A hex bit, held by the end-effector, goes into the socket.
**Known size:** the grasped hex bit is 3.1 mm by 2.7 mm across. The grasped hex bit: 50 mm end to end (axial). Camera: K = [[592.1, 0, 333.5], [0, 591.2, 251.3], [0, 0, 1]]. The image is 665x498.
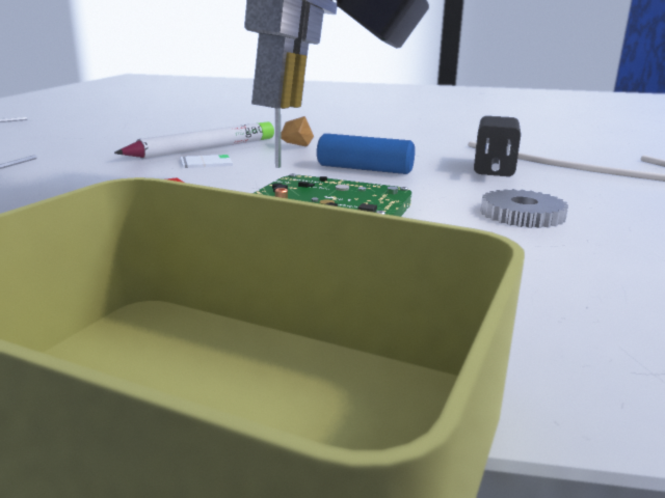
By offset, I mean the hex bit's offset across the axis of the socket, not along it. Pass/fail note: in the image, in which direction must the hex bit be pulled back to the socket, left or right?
Right
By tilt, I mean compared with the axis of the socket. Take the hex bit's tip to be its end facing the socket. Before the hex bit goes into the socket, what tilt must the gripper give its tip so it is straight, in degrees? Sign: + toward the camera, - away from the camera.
+17°
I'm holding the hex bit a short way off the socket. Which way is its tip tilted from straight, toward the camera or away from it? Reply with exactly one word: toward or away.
away
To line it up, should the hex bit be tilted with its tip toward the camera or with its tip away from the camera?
Tilt it 17° with its tip toward the camera.
